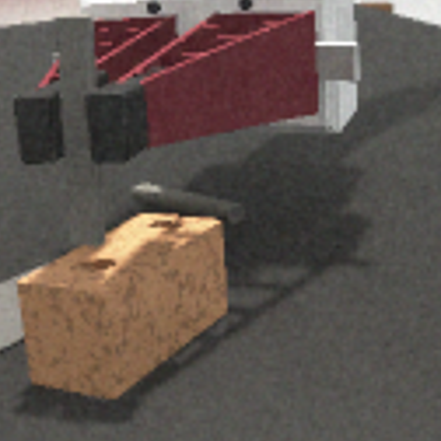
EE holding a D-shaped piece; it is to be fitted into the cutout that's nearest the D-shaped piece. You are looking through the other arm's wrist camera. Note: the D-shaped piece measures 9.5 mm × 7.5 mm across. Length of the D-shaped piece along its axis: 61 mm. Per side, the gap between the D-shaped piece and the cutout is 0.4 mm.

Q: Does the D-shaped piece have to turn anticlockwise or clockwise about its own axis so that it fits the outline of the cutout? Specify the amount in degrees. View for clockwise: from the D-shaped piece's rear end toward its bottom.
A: Unclear from this view: probably between 33 degrees clockwise and 13 degrees anticlockwise. A closer look or another angle would help.
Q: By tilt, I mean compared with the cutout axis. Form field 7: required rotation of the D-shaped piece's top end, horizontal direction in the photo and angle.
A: Left, 2°
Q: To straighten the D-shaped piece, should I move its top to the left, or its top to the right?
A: Top to the left
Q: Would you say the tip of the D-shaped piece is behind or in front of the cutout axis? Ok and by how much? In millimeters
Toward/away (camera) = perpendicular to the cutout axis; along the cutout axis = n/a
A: Hard to tell from this view: somewhere between 15.0 mm in front and 2.0 mm in front. A closer look or another angle would help.
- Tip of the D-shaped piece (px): (88, 242)
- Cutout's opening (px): (98, 263)
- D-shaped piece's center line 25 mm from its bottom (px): (82, 152)
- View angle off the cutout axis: 71 degrees
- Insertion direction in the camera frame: [0.08, 0.87, 0.48]
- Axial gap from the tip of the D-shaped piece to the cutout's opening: 7.8 mm
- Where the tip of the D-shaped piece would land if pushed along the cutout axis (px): (91, 269)
